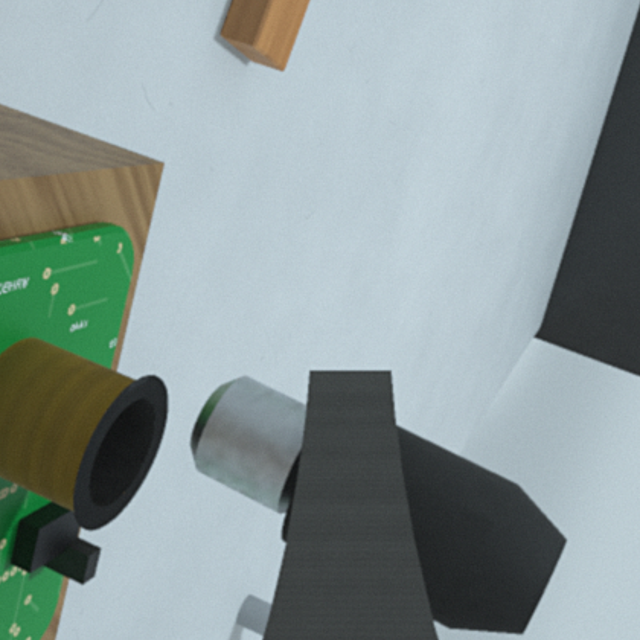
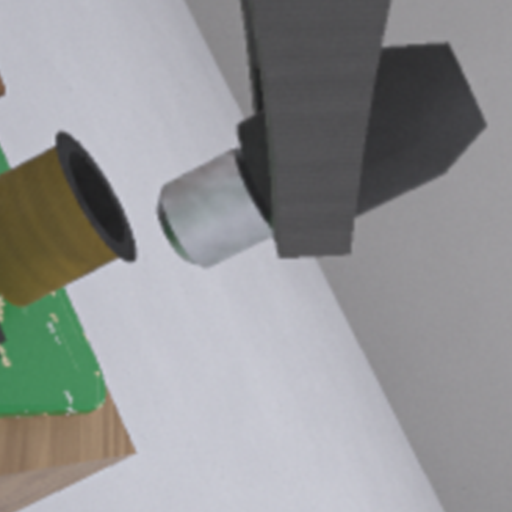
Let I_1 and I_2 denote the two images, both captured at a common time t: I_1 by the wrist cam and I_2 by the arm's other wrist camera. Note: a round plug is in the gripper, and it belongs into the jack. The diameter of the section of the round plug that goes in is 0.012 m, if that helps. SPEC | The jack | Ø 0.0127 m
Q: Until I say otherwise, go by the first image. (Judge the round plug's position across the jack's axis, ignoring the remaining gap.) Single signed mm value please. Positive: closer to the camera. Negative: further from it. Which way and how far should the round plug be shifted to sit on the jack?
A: 4

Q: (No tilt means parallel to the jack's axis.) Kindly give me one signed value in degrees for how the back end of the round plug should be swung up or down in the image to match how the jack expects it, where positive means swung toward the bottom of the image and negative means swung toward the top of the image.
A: -4°

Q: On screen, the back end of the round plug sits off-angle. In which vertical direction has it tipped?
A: Down

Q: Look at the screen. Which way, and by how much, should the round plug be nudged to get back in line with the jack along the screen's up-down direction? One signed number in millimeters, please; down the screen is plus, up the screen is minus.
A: +7 mm

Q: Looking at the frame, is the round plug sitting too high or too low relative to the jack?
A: Too high

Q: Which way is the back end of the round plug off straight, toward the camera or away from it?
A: Away from the camera, by 4°.
